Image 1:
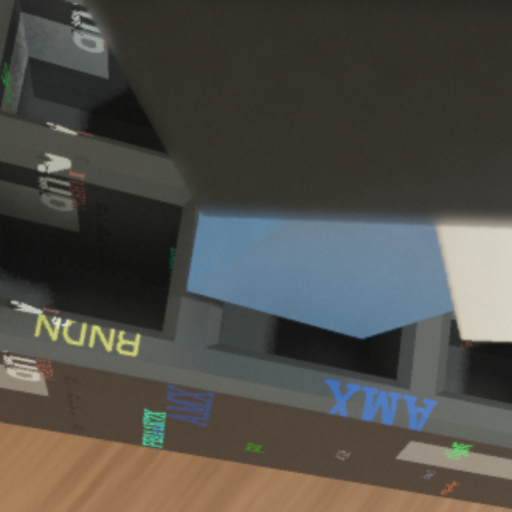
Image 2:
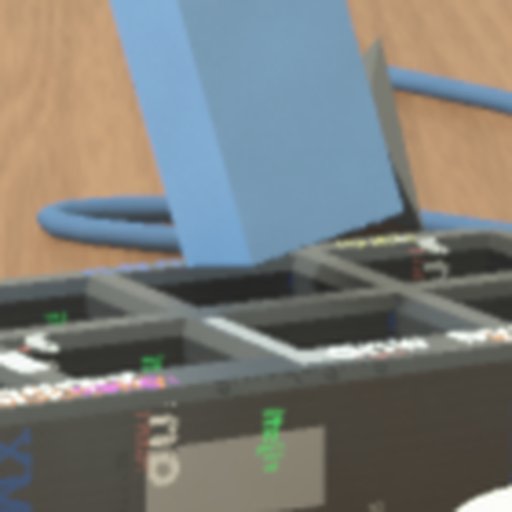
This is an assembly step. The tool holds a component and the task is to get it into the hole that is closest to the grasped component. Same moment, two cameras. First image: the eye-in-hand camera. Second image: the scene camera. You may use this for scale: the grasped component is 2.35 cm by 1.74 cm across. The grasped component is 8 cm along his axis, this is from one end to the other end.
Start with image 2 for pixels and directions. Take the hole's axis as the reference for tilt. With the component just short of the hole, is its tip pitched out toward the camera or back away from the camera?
Out toward the camera
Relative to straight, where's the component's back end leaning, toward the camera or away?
It's leaning away from the camera.
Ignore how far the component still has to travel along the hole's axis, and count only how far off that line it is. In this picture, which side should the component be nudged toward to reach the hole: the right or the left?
It should be nudged toward the left.
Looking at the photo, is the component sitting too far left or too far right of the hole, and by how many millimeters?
Too far right, 6.0 mm
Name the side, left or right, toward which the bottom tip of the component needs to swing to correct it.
left
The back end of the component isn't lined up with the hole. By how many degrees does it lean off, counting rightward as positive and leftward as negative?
-16°
